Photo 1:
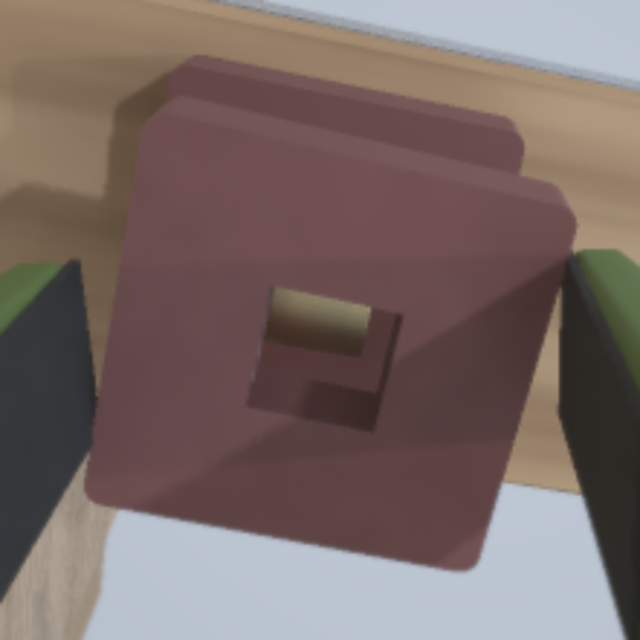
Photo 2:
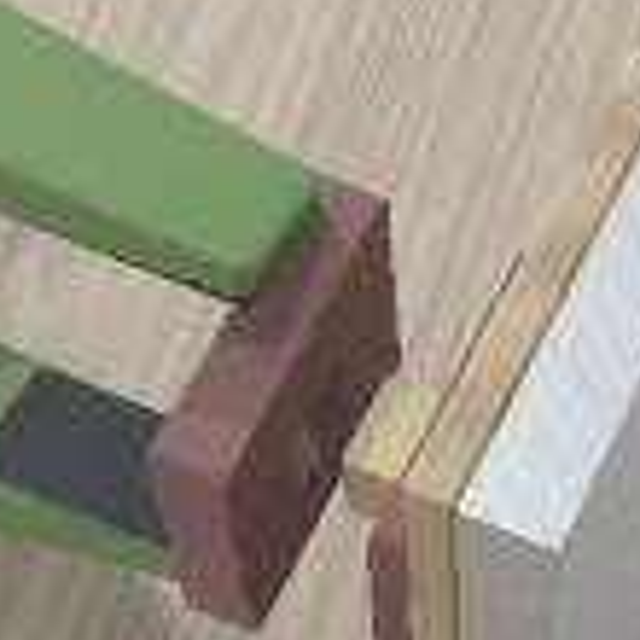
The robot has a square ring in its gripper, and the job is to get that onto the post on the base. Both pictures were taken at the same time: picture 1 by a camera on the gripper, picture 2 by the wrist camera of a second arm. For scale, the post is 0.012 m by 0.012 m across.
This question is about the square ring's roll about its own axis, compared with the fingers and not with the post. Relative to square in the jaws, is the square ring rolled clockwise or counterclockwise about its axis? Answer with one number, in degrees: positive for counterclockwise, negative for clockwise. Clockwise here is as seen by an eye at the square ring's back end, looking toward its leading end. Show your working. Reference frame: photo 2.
Across its leading end, its midline runs from x=240, y=570 to x=396, y=283
Square in the fingers, that would run from x=238, y=546 to x=395, y=309
So it's rolled about 15° clockwise
=> -15
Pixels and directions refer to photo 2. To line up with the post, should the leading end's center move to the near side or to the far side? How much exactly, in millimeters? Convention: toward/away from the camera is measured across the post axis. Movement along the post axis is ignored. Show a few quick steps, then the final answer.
Photo 2: leading end at x=321, y=422, post at x=366, y=442
Photo 1: leading end at x=329, y=325, post at x=315, y=297
Let g be the gap along the axis, d the offset away from photo 2's camera, and s the offset downward in photo 2
s ≈ -0.2 mm
In photo 2 it looks 5.7 mm out along the axis: 0.97 g - 0.24 d = 5.7
In photo 1 it looks 2.1 mm across the axis (right is positive): -0.92 d - 0.39 s = 2.1
Solving: g = 5.3 mm, d = -2.2 mm
=> 2.2 mm to the far side
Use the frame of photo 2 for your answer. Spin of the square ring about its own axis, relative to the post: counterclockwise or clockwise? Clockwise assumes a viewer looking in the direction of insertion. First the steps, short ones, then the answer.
Across its leading end, its midline runs from x=240, y=570 to x=396, y=283
Matched to the post, that would run from x=240, y=567 to x=396, y=286
So it's rolled about 2° clockwise
=> clockwise
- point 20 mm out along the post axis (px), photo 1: x=297, y=374
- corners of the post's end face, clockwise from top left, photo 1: x=268, y=234, x=381, y=255, x=360, y=358, x=250, y=338
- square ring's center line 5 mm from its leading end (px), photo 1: x=326, y=344
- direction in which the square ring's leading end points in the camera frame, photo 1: [-0.05, -0.32, 0.95]
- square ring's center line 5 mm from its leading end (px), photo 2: x=281, y=406
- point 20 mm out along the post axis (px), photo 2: x=210, y=380
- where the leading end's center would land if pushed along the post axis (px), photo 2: x=363, y=439
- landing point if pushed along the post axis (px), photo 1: x=333, y=307
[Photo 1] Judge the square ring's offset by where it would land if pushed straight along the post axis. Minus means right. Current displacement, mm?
-2.1 mm
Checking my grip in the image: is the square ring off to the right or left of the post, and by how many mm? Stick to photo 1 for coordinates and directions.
Right, 2.1 mm
